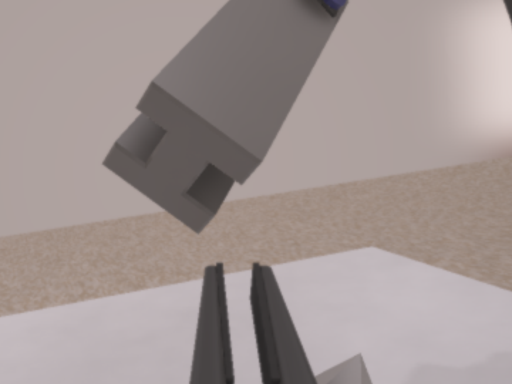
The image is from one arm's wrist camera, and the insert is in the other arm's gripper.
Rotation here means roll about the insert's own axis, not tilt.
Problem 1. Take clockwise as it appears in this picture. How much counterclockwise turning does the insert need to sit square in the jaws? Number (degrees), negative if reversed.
-14
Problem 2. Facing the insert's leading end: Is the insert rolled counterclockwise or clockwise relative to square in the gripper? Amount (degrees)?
counterclockwise, 14°
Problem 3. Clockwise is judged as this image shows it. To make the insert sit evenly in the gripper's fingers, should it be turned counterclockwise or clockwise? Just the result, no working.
clockwise
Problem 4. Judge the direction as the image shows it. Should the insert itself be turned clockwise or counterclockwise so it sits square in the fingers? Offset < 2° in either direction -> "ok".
clockwise
